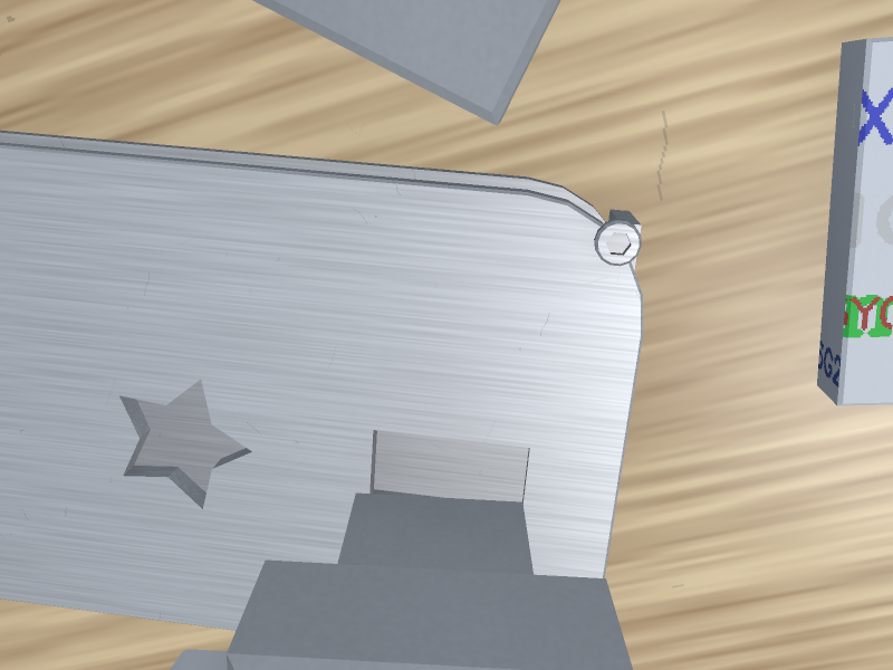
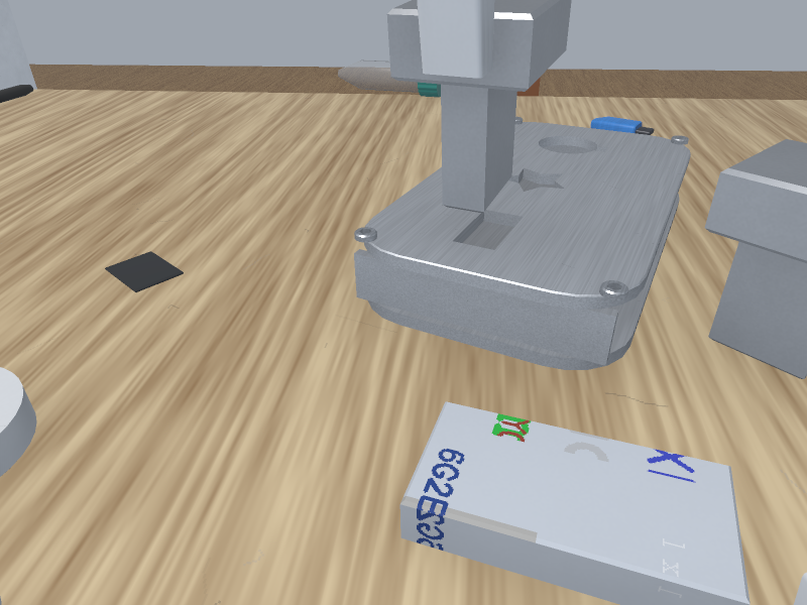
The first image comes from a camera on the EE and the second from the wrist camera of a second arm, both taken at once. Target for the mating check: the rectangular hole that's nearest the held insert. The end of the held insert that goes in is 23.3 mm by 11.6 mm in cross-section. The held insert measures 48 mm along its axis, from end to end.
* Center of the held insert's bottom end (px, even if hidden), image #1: [437, 530]
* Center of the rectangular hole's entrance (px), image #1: [447, 474]
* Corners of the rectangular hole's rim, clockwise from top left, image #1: [373, 429], [529, 447], [521, 519], [369, 500]
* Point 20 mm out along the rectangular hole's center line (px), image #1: [432, 545]
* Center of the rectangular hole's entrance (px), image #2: [489, 228]
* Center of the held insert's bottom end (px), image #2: [478, 192]
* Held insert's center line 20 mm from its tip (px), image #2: [480, 121]
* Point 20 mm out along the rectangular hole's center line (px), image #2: [494, 159]
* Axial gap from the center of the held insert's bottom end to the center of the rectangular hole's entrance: 10 mm
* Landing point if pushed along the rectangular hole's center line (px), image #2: [476, 225]
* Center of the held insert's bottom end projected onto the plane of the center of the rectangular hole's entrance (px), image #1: [444, 497]
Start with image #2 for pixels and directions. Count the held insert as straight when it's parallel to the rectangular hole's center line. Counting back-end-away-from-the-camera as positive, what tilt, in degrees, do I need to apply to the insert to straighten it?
4 degrees
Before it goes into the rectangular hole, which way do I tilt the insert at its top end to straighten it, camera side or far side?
Far side
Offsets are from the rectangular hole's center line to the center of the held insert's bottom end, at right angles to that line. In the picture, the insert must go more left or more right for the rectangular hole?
More right
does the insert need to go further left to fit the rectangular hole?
no
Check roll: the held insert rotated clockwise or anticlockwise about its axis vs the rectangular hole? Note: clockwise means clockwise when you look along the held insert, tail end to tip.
Anticlockwise
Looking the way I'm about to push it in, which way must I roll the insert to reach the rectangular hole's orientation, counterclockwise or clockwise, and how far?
Clockwise, 2°.
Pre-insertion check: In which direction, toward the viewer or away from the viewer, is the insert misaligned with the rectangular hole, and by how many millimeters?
Away from the viewer, 2 mm
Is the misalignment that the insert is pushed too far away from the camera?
Yes
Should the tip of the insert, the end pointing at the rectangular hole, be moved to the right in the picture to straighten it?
No
